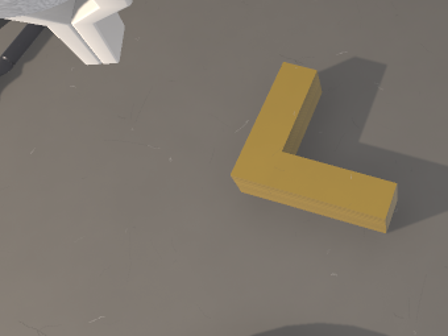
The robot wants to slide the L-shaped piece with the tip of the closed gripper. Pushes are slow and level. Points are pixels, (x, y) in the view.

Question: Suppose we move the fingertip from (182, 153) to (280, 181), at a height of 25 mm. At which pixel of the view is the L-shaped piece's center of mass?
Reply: (304, 158)

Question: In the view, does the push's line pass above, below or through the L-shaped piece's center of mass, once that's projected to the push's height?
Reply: Below it

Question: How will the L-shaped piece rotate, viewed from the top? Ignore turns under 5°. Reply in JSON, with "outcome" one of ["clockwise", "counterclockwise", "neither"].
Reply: {"outcome": "counterclockwise"}
